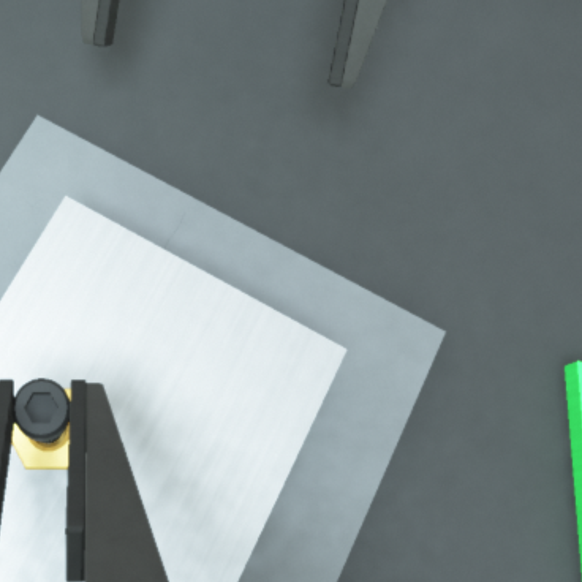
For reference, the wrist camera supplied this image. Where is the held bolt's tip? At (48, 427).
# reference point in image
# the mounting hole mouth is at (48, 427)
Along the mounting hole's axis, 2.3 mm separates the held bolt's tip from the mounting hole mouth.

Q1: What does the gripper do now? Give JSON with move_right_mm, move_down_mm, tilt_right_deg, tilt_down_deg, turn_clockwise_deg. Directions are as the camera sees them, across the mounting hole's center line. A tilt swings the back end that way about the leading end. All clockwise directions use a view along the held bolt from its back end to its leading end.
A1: {"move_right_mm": 0.0, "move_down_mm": -0.1, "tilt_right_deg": 0, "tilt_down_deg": 0, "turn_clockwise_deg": 0}
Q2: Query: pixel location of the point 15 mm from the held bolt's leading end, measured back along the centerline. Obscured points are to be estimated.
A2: (44, 417)
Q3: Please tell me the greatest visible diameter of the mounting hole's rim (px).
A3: 38
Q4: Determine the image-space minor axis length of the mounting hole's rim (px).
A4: 37
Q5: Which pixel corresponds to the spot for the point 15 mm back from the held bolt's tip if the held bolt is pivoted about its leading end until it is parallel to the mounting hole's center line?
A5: (44, 417)
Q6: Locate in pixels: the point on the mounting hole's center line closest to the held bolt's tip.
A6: (48, 426)
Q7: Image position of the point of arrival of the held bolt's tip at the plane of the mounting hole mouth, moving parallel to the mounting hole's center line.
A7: (48, 428)
